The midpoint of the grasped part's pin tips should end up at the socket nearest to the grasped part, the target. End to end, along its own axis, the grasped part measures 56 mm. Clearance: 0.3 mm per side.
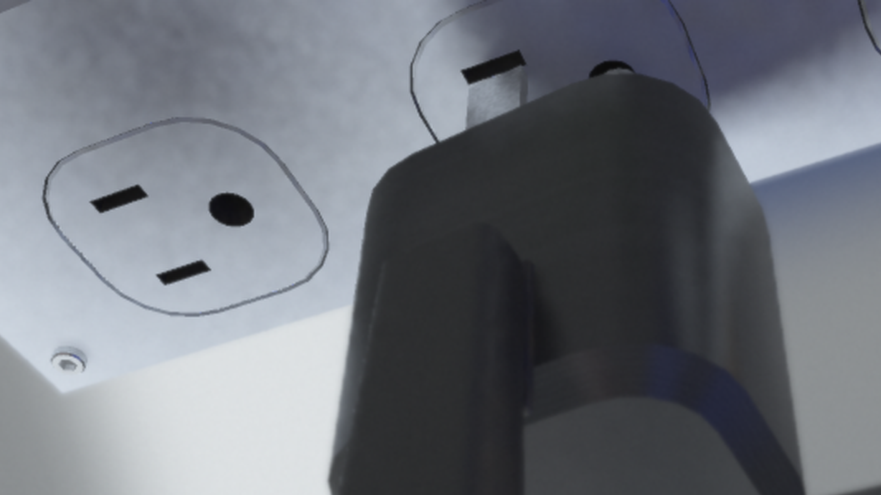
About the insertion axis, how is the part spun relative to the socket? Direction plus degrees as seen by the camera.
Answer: CCW 5°

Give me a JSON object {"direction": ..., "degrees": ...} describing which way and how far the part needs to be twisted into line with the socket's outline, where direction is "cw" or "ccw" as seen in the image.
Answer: {"direction": "cw", "degrees": 5}

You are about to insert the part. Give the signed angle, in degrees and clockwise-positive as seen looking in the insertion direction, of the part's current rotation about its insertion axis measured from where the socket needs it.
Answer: -5°

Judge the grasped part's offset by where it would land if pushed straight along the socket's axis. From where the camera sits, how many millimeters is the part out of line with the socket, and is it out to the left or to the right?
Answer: 0.9 mm, to the right

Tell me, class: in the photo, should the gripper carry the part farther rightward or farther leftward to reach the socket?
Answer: It should carry it farther leftward.
